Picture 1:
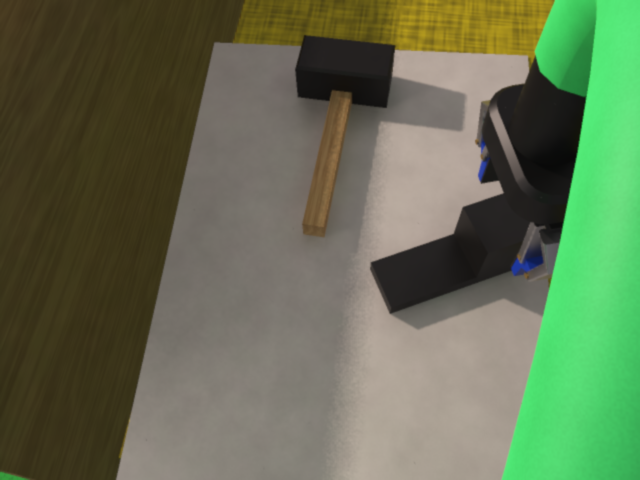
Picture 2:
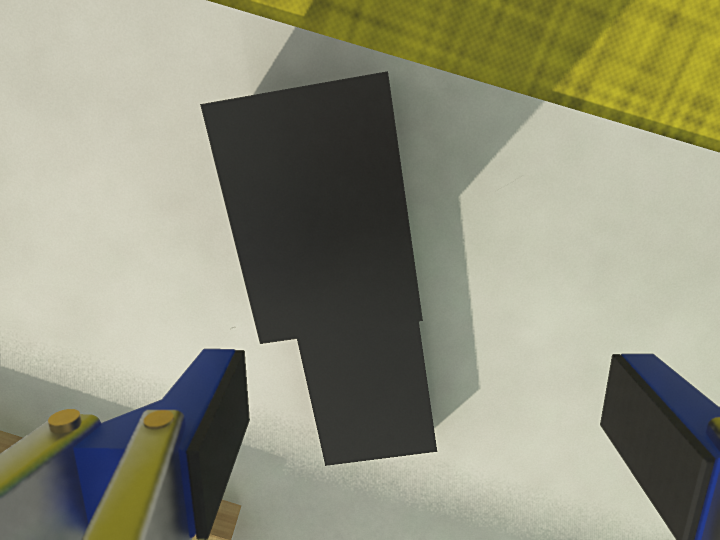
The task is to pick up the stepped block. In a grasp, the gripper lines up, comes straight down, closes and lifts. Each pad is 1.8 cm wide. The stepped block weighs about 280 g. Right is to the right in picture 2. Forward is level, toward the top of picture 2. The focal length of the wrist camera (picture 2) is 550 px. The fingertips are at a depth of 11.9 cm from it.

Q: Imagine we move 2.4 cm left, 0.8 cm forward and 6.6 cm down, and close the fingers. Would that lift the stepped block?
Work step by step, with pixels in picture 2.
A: Open fingertips: (215, 256) and (451, 258)
Their height above the table: 4.9 cm
Way in: clear.
The fingers overlap it by 1.9 cm from their tips.
Width at the pads: 5.3 cm
Once gripped, the pads press on it about 10° from head-on.
Weight: about 280 g
Center of mass: (337, 240), 0.0 cm horizontally from the middle of where it's gripped
The pads can hold that.
Answer: Yes.

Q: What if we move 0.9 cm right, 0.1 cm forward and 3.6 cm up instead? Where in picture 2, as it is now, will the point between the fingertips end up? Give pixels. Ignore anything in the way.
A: (508, 503)

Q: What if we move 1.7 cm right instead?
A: (505, 388)
